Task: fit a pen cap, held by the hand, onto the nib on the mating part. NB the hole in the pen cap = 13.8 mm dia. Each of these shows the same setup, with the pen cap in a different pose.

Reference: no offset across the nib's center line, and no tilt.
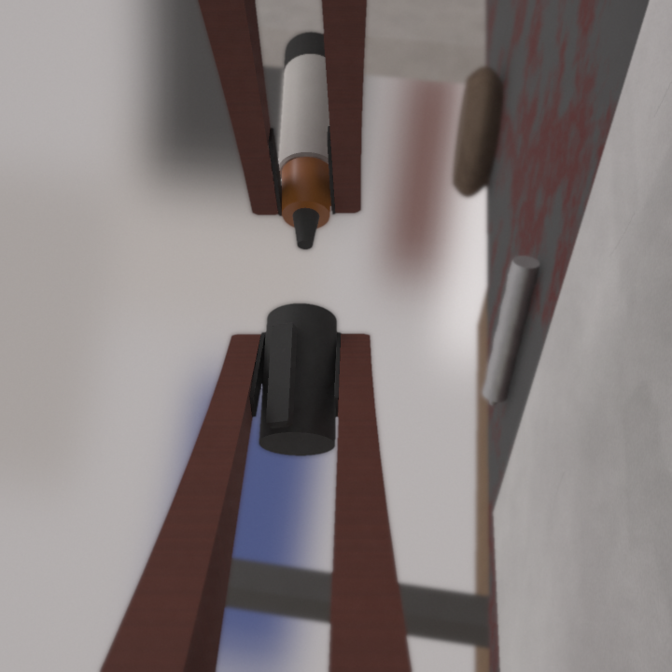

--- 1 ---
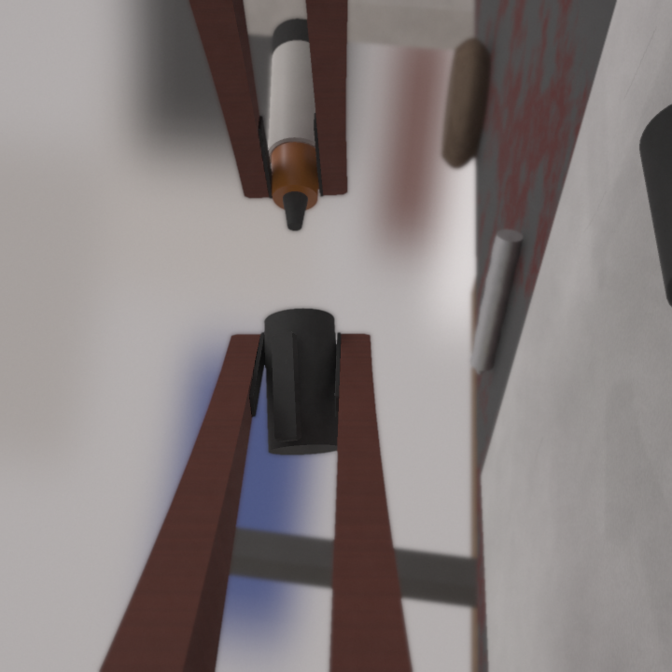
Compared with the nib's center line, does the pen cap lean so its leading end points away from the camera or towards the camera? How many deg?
7.3 degrees towards
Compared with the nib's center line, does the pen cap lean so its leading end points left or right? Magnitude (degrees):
3.6 degrees left
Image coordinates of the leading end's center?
[299, 319]
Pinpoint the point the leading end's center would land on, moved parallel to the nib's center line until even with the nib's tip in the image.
[301, 209]
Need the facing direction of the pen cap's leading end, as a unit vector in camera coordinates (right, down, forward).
[-0.06, -0.96, 0.29]

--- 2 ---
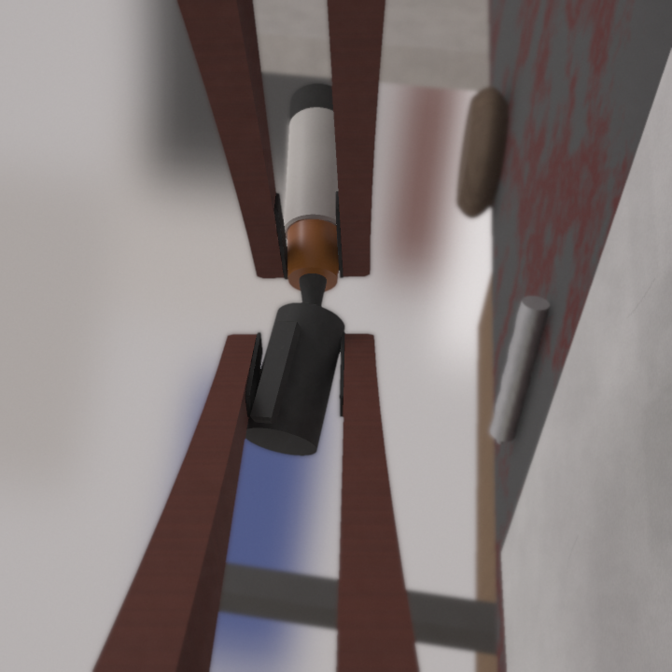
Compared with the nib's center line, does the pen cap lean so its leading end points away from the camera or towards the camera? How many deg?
0.9 degrees towards
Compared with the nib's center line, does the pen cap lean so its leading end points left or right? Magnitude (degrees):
11.1 degrees right
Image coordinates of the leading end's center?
[311, 319]
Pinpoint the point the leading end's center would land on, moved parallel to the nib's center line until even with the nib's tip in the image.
[311, 309]
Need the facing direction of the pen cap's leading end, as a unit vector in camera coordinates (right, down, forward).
[0.21, -0.88, 0.44]

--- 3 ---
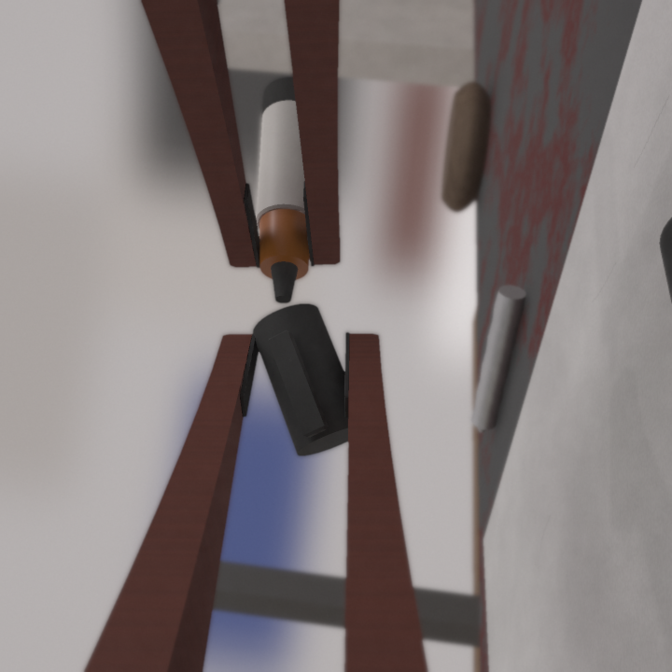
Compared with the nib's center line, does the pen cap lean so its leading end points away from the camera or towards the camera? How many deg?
4.7 degrees towards
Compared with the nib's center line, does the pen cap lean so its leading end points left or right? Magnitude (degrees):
21.5 degrees left
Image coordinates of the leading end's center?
[285, 320]
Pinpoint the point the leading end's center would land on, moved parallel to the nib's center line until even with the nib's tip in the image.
[286, 290]
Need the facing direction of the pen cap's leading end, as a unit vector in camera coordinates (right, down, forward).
[-0.36, -0.88, 0.32]
